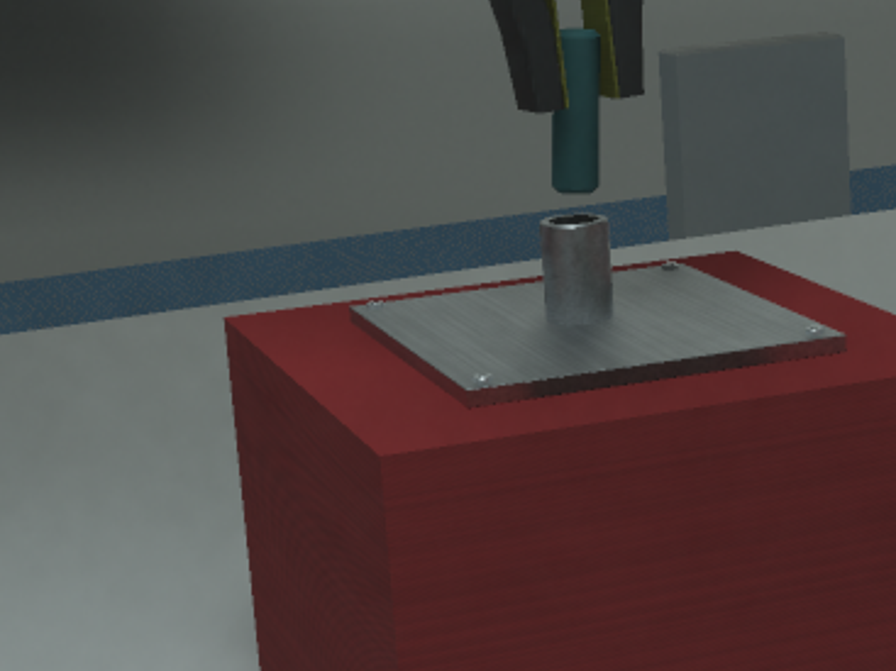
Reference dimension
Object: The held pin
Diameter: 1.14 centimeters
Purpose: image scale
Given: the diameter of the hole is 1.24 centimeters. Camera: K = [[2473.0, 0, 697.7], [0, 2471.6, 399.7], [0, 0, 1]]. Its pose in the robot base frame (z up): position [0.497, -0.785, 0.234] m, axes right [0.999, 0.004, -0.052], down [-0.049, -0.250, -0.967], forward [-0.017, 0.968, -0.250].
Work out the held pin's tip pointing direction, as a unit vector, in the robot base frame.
[-0.07, -0.02, -1.00]

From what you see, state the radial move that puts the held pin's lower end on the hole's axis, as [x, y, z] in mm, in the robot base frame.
[-0.8, -1.0, 0.0]

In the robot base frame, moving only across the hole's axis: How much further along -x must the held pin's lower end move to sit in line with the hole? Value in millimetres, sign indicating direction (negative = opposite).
0.8

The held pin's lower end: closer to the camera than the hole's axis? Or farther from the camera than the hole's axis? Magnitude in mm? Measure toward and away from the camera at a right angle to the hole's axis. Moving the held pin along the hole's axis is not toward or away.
Unclear from this view: somewhere between 2.0 mm closer and 12.0 mm farther. I'd look again from closer, or from another side.

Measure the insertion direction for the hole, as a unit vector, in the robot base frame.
[0.00, 0.00, -1.00]
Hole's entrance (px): [573, 219]
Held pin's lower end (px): [575, 191]
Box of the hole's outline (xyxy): [548, 215, 599, 224]
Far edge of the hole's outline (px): [573, 215]
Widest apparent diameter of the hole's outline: 51 px
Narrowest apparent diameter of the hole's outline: 9 px
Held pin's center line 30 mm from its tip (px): [576, 68]
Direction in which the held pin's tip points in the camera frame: [-0.02, 0.97, 0.23]
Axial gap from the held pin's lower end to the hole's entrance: 6.7 mm
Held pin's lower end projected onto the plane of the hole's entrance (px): [577, 218]
